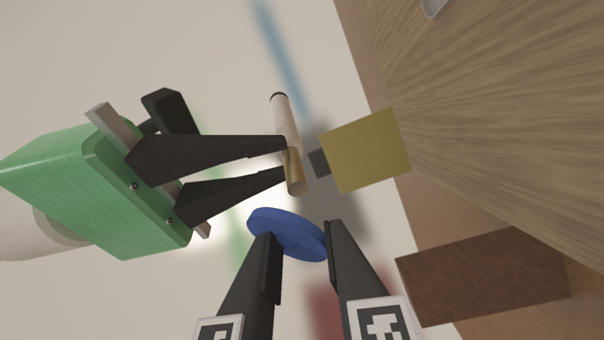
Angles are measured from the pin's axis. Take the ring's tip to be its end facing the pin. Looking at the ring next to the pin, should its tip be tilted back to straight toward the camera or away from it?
Its tip should be tilted back away from the camera.

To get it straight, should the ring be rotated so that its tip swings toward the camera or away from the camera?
Away from the camera

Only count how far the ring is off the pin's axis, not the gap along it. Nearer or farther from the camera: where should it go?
nearer

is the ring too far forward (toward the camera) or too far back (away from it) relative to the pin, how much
too far back, 3.7 mm

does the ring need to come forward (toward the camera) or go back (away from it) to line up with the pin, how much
forward, 3.7 mm

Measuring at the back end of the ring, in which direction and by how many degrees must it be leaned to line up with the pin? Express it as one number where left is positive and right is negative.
-30°

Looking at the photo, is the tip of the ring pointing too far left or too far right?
It's pointing too far right.

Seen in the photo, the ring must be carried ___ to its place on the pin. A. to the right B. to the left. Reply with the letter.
A

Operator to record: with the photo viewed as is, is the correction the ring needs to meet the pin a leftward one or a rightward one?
Rightward

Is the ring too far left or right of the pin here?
left
